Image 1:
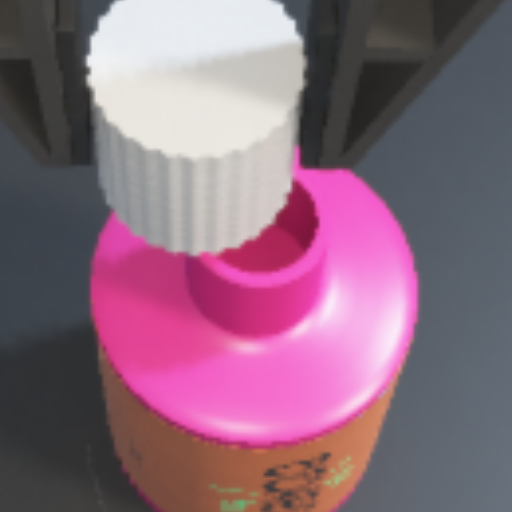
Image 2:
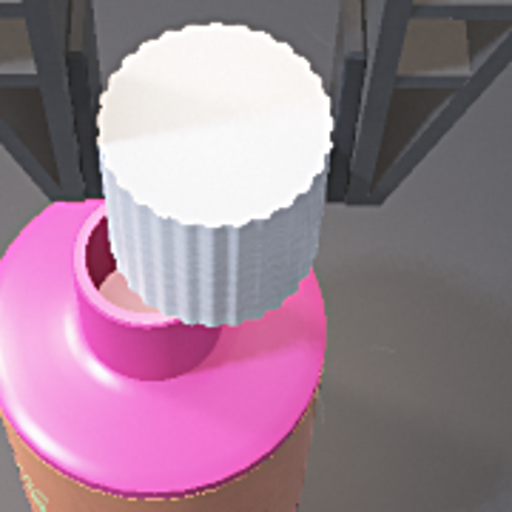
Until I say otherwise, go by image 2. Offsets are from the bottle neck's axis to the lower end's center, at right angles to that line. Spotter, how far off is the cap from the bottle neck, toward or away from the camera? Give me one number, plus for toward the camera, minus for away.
+2.3 mm
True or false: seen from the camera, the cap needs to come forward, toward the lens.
False
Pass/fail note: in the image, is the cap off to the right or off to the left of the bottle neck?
Off to the right
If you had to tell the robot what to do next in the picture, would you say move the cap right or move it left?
I'd say move it left.
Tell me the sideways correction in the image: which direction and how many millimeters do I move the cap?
Left, 8.0 mm
